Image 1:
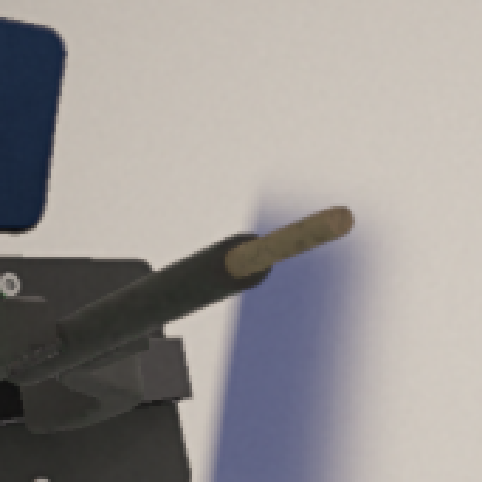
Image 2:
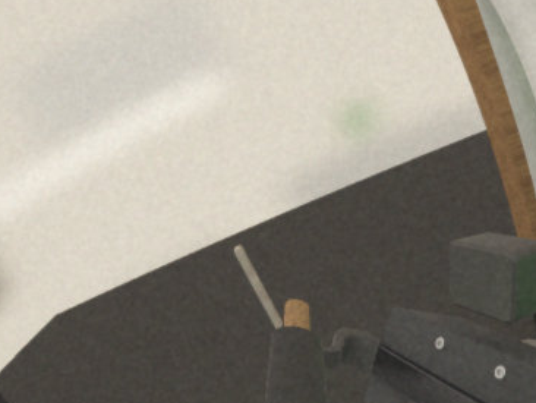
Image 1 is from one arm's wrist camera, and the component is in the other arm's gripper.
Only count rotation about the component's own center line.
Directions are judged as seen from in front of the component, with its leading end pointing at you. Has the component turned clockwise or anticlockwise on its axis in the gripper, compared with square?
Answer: Anticlockwise

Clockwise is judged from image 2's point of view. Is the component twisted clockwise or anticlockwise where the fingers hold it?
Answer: Clockwise

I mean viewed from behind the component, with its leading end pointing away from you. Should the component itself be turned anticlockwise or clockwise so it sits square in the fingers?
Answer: Anticlockwise
